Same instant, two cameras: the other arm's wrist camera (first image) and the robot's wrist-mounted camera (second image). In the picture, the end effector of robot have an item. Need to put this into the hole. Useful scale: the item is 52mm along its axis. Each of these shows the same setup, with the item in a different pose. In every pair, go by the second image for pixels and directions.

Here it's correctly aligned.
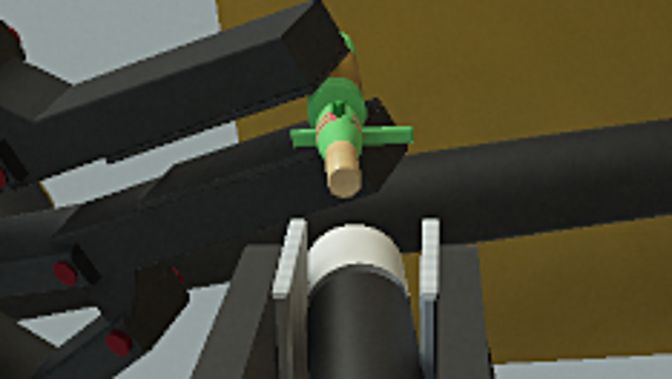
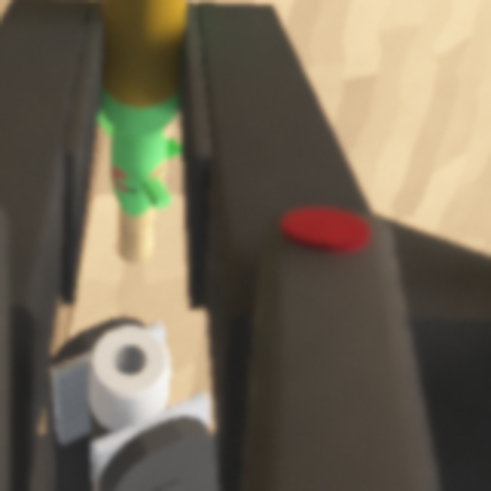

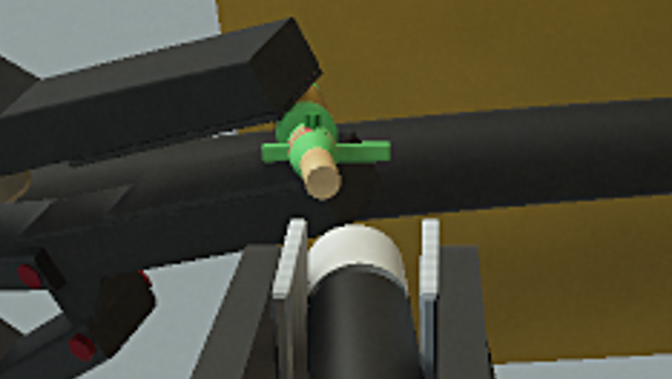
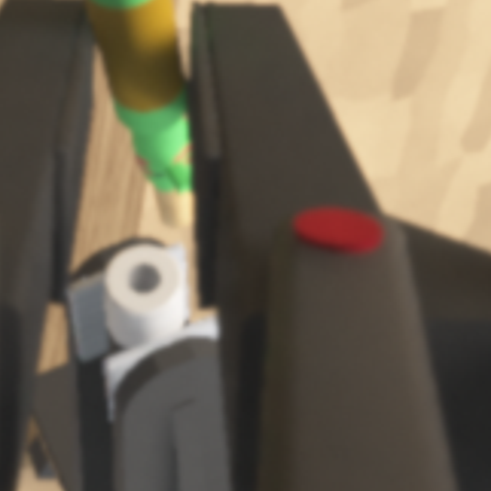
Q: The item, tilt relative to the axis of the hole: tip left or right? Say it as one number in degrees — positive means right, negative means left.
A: +6
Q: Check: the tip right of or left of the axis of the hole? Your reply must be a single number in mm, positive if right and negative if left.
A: +3.8
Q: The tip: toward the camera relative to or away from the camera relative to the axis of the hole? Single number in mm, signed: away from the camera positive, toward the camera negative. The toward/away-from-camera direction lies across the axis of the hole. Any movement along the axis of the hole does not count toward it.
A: -1.0
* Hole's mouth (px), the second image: (143, 278)
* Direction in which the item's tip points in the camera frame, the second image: [0.10, 0.61, 0.79]
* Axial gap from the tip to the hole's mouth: 15.1 mm

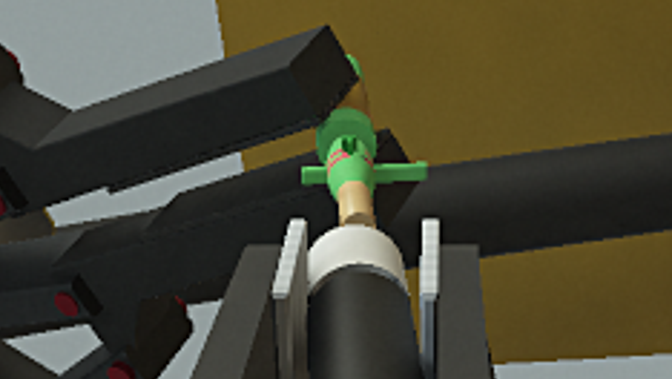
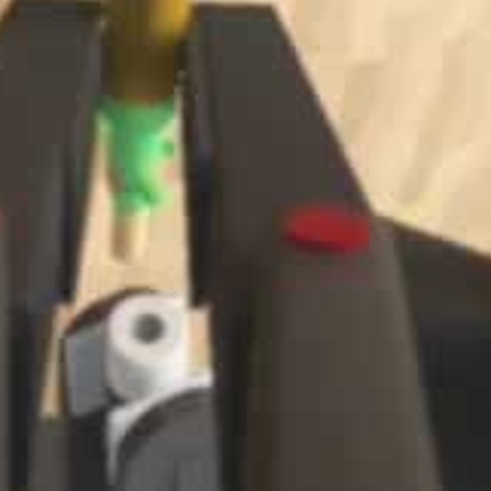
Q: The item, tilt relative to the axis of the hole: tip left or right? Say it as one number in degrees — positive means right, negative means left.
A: -1
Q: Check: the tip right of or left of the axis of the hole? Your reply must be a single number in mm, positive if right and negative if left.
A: -2.8
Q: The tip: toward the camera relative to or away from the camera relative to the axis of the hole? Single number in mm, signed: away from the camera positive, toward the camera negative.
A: -0.2
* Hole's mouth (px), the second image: (147, 328)
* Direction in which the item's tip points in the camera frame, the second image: [-0.07, 0.72, 0.69]
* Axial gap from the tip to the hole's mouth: 15.7 mm

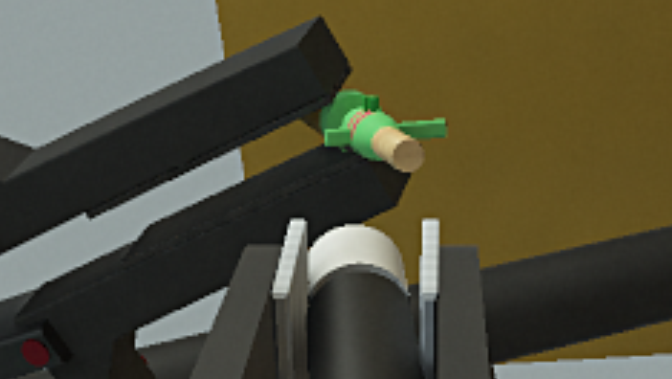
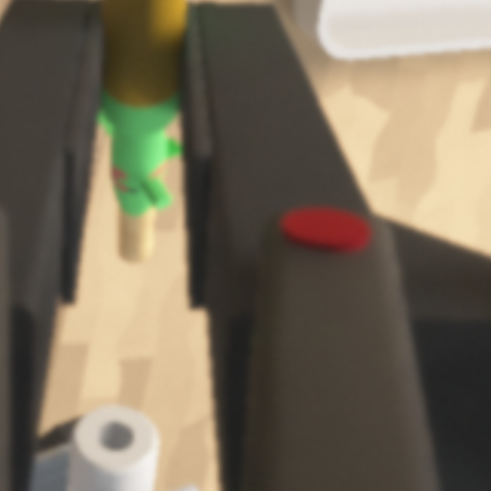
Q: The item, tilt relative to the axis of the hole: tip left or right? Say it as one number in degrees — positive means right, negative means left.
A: +2
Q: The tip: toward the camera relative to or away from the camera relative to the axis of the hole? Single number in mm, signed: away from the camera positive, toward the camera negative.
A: +8.0
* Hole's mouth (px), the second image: (115, 436)
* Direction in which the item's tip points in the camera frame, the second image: [-0.04, 0.72, 0.69]
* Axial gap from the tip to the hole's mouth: 19.5 mm

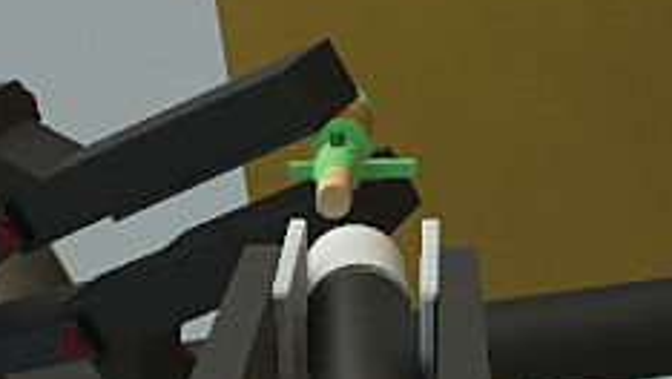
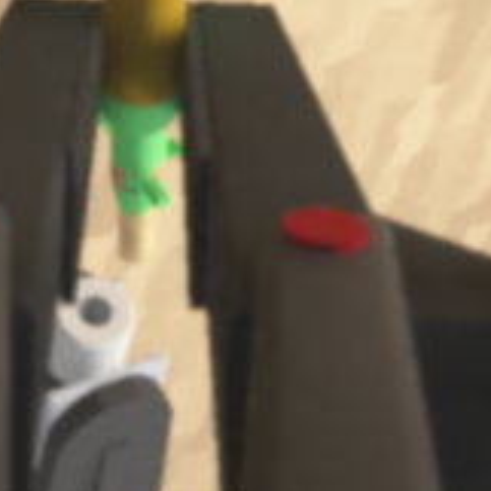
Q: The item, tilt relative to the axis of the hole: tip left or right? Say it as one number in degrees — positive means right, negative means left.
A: +9
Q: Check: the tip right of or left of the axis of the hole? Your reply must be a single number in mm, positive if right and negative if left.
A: +2.1
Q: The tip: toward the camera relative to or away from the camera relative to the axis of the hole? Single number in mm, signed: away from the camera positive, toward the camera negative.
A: -0.2
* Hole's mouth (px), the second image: (95, 310)
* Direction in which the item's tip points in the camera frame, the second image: [-0.04, 0.72, 0.69]
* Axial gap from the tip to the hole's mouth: 13.5 mm
